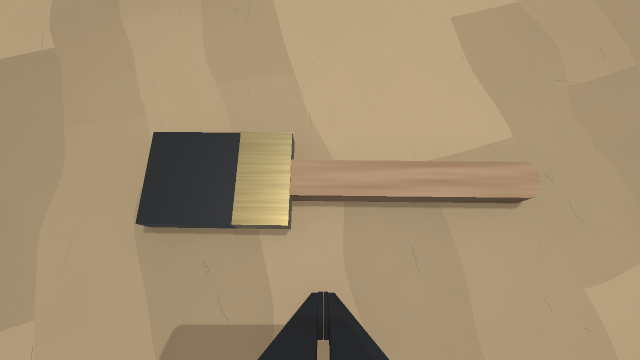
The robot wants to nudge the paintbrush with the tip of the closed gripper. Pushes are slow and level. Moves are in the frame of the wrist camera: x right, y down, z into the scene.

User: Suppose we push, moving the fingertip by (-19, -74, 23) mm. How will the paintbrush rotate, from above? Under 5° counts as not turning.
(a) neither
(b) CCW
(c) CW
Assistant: a

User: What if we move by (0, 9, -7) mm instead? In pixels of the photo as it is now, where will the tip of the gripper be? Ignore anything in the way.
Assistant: (323, 327)

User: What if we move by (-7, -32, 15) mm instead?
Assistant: (309, 224)

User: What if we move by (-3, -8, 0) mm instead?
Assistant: (317, 281)

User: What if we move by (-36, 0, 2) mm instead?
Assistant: (242, 298)
